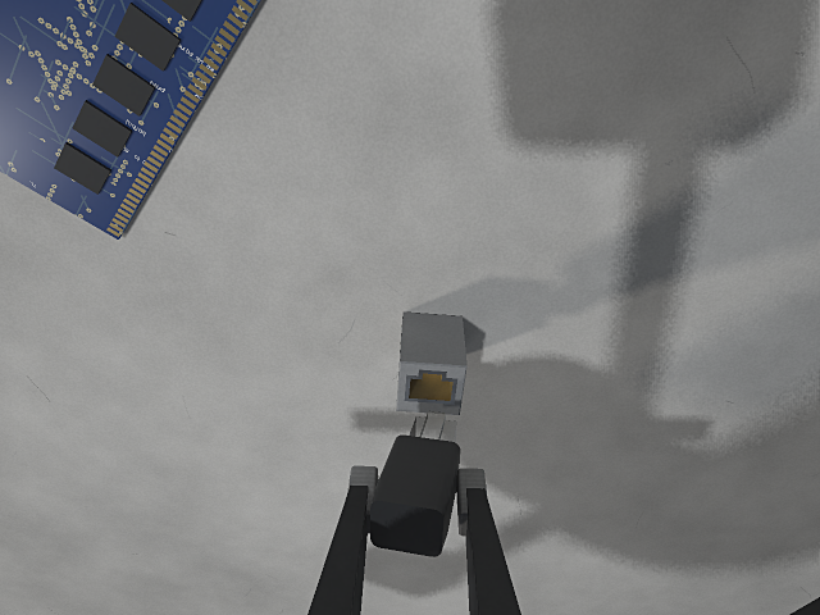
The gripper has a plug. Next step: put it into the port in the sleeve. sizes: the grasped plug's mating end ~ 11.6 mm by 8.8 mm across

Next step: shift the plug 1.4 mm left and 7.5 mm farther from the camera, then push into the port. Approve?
Not yet. That move goes the wrong way. Tilt the plug's tail end 10° right and 11° farther from the camera, pivoting on its leading end. Twist it 4° clockwise, as seen from its tail end. Move the plug 1.4 mm left and 7.5 mm closer to the camera. Then push it straight in.
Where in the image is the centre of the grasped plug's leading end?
[436, 428]
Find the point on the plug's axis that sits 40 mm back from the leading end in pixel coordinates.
[407, 525]
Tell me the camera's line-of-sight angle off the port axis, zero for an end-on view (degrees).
39°
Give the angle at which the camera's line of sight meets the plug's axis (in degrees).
33°
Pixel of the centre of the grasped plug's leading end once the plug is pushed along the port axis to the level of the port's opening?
[435, 409]
